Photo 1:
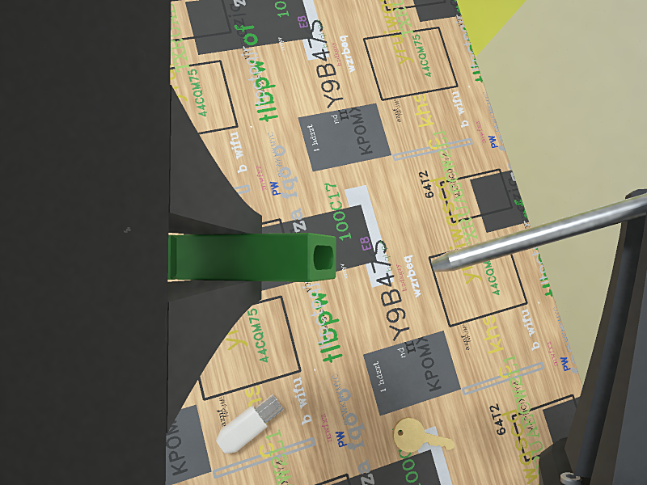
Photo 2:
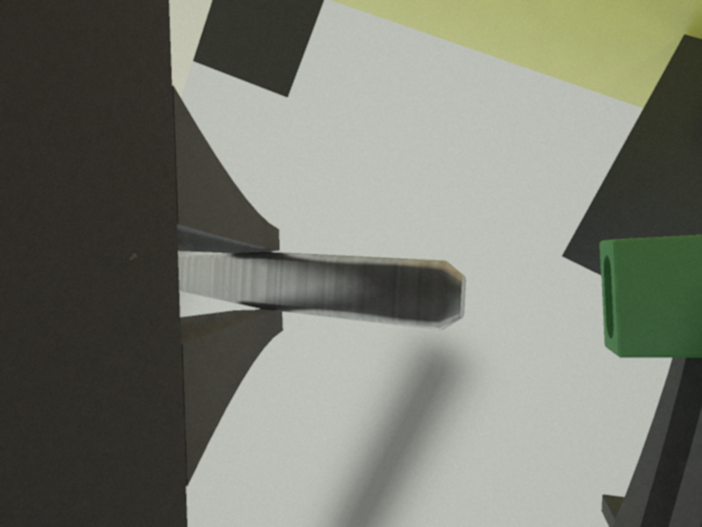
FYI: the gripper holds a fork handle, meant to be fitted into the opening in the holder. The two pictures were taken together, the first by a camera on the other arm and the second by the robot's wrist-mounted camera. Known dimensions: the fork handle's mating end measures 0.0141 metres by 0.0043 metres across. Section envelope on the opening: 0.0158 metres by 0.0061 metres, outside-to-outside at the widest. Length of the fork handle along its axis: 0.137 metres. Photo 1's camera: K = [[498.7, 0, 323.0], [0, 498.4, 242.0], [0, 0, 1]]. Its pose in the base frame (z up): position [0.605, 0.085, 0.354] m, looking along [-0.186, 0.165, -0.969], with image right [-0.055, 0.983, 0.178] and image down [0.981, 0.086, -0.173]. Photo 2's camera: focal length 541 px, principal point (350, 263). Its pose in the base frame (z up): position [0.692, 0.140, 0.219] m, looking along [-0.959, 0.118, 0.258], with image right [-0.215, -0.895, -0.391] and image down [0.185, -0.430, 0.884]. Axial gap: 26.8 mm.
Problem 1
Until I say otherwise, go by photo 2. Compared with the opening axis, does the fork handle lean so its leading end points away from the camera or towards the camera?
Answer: Towards

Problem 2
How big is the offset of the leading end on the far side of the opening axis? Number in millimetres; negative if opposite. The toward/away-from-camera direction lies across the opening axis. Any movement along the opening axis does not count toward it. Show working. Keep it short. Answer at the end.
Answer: Photo 2: leading end at (463, 297), opening at (608, 296)
Photo 1: leading end at (432, 266), opening at (324, 257)
Let g be the gap along the axis, d the offset away from photo 2's camera, and s the offset downward in photo 2
s ≈ -0.8 mm
In photo 2 it looks 25.7 mm out along the axis: 0.98 g + 0.21 d = 25.7
In photo 1 it looks 2.0 mm across the axis (down is positive): -1.0 d + 0.08 s = 2.0
Solving: g = 26.7 mm, d = -2.1 mm
Answer: -2.1

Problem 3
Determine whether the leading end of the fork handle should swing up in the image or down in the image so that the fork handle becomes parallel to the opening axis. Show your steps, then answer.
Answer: Leading end at (463, 297)
50 mm back along its center line: (263, 280)
If it were straight, that would be at (228, 304)
The difference has a component of 24.6 px up in the image
At about 4.36 px/mm, that's 24.6 / 4.36 = 5.6 mm
Its rear end leans asin(5.6 / 50) = 6° that way, so its leading end points down in the image
Answer: Up

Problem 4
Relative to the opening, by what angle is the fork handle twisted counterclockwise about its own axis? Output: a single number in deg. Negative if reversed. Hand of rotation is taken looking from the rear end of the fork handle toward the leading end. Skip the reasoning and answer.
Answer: 2

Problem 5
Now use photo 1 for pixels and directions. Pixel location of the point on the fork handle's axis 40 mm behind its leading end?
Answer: (611, 214)

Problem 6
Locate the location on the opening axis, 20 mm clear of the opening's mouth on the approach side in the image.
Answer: (403, 257)

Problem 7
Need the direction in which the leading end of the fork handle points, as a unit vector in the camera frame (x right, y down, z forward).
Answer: [-0.93, 0.30, 0.21]

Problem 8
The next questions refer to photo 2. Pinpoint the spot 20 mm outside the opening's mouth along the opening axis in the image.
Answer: (498, 300)

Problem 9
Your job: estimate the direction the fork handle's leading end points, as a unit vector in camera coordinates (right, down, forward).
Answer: [0.86, 0.05, -0.50]

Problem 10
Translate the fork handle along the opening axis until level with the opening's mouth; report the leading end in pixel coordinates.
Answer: (610, 292)

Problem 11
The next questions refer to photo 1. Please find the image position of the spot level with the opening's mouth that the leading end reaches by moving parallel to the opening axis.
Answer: (325, 265)
